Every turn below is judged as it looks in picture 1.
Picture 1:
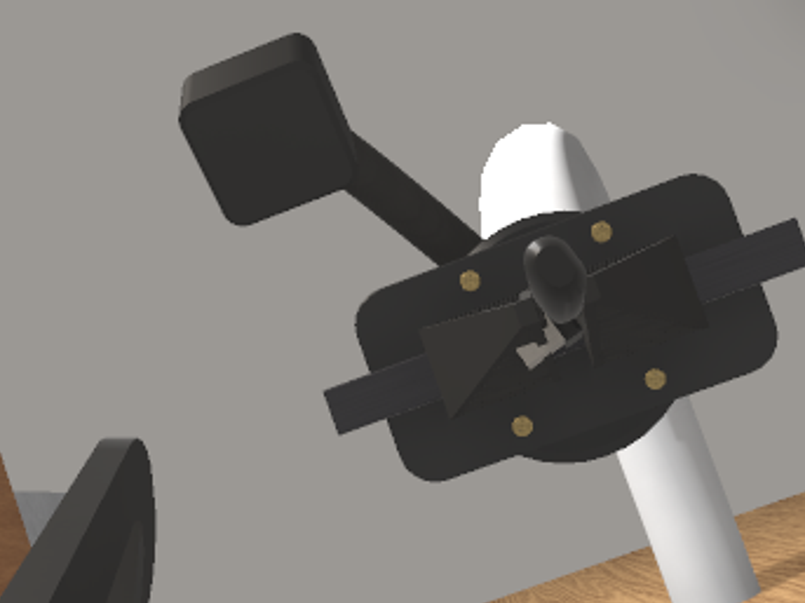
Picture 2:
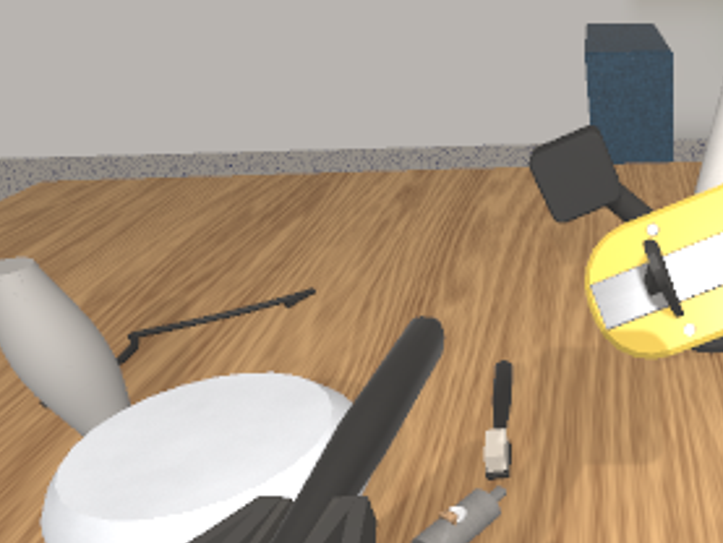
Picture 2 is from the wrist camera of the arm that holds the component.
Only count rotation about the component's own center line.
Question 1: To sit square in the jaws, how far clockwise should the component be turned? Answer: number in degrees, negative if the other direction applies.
17
